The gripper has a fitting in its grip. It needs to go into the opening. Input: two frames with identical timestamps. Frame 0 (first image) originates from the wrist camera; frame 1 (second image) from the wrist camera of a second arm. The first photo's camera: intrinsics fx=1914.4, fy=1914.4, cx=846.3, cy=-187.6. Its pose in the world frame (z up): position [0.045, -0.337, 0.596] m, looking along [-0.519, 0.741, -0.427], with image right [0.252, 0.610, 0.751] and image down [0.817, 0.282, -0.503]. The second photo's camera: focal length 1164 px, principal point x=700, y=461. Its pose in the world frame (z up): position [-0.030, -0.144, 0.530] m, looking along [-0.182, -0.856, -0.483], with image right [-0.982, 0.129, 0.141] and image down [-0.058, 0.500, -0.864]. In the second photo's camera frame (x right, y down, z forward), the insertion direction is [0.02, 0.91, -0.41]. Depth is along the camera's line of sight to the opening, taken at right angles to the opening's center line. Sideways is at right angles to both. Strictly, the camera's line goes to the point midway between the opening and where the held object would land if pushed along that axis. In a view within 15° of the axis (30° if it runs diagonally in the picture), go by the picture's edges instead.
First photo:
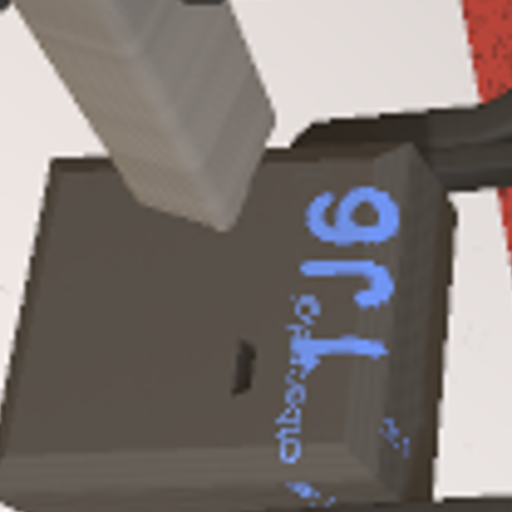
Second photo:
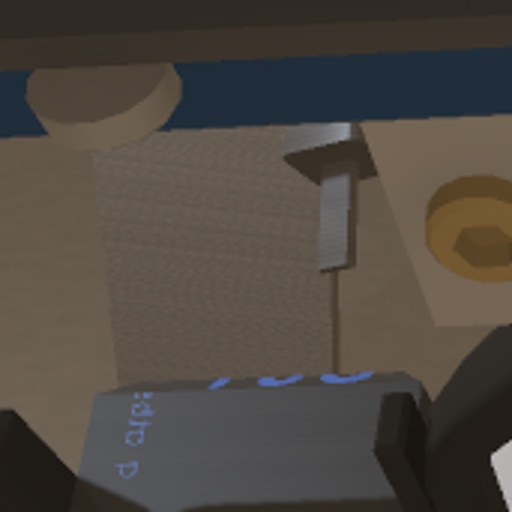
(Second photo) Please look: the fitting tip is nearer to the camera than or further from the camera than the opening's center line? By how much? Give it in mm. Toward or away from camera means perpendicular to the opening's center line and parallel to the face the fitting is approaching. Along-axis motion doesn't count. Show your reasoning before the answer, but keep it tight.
The second photo: tip at x=335, y=269, opening at x=248, y=422
The first photo: tip at x=234, y=208, opening at x=244, y=367
Let g be the gap along the axis, d the offset away from the second photo's camera, and s the offset to the right in the second photo
s ≈ 5.6 mm
In the second photo it looks 15.6 mm out along the axis: 0.91 g - 0.42 d + 0.01 s = 15.6
In the first photo it looks -7.7 mm across the axis (down is positive): 0.88 d - 0.48 s = -7.7
Solving: g = 14.5 mm, d = -5.7 mm
Answer: nearer, 5.7 mm

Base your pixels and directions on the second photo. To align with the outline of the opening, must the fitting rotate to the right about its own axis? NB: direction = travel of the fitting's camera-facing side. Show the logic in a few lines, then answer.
Across its tip, its midline runs from x=317, y=272 to x=352, y=265
Matched to the opening, that would run from x=315, y=270 to x=354, y=267
So it's rolled about 17° to the left
Answer: yes

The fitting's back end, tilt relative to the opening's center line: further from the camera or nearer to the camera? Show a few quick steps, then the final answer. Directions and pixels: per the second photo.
Tip at x=335, y=269
10 mm back along its center line: x=338, y=174
If it were straight, that would be at x=345, y=183
The difference has a component of 8.7 px nearer to the camera
At about 6.23 px/mm, that's 8.7 / 6.23 = 1.4 mm
Its back end leans asin(1.4 / 10) = 8° that way, so its tip points further from the camera
Answer: nearer
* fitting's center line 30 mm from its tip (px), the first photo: x=148, y=42
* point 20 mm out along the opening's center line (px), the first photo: x=149, y=286
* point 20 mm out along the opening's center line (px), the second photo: x=276, y=241
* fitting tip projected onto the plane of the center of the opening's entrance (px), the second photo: x=317, y=405
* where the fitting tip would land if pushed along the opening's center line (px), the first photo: x=294, y=271

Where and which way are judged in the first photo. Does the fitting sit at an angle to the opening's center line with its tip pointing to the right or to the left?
left

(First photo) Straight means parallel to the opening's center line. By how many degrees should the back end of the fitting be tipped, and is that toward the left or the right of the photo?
9°, toward the left.

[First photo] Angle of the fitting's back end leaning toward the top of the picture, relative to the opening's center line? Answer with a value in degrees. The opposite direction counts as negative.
-1
